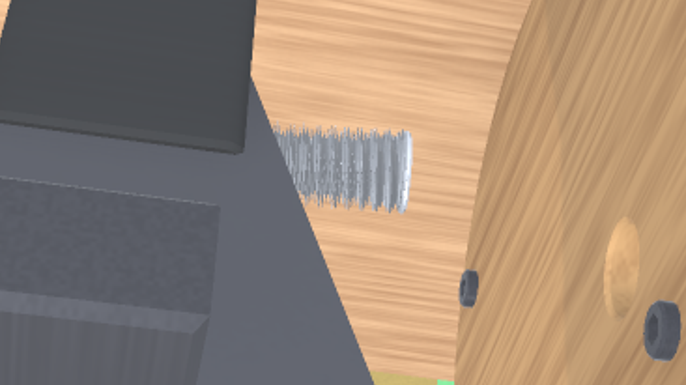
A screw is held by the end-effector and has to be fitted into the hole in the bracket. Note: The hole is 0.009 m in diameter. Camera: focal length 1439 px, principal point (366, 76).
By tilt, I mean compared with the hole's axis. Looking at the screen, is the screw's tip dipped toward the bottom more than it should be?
No
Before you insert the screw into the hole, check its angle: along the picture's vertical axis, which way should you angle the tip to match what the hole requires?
Down
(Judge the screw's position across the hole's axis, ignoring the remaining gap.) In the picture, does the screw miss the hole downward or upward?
It misses upward in the picture.
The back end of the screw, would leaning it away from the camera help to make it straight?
No
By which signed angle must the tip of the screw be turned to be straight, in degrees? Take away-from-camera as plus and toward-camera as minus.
+5°
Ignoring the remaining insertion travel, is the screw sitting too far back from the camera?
No.
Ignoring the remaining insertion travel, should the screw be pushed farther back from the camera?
Yes.
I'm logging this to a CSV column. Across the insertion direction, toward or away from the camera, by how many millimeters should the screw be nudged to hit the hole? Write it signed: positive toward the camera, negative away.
-1.0
